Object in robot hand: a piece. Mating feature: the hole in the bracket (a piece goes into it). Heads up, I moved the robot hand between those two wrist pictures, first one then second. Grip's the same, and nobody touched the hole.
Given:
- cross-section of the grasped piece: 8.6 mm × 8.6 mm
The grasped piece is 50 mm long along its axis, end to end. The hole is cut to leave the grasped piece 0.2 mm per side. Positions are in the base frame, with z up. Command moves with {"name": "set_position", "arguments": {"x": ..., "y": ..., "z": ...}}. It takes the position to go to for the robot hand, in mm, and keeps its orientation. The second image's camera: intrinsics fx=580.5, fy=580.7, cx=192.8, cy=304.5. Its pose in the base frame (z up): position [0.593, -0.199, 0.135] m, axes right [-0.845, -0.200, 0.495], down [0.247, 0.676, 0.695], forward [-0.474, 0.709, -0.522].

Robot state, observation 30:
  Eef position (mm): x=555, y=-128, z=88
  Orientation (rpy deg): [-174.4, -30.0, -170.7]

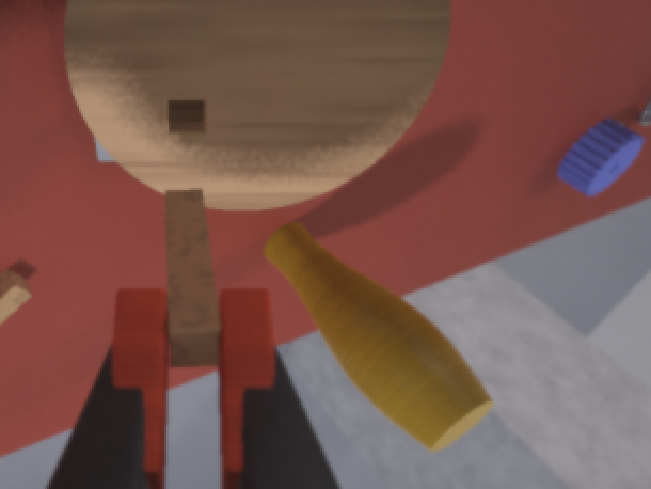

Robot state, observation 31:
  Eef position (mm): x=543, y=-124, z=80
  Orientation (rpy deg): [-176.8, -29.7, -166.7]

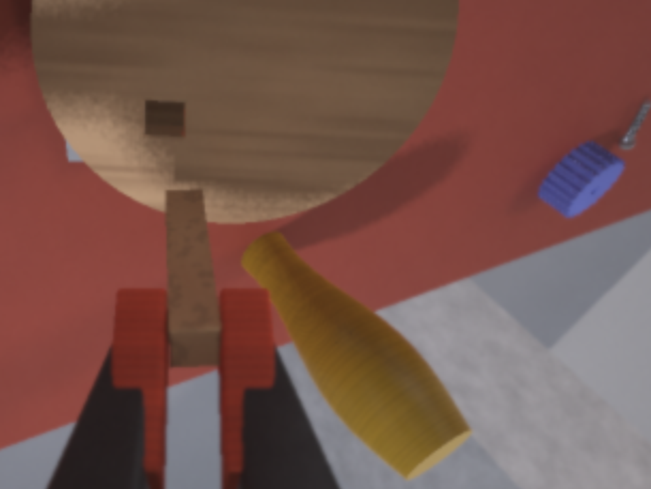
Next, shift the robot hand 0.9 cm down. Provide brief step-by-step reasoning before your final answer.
Now at x=543, y=-124, z=80
Move by x=0, y=0, z=-9
x: 543 + 0 = 543
y: -124 + 0 = -124
z: 80 - 9 = 71
Answer: {"name": "set_position", "arguments": {"x": 543, "y": -124, "z": 71}}
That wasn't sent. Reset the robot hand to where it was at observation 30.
{"name": "set_position", "arguments": {"x": 555, "y": -128, "z": 88}}
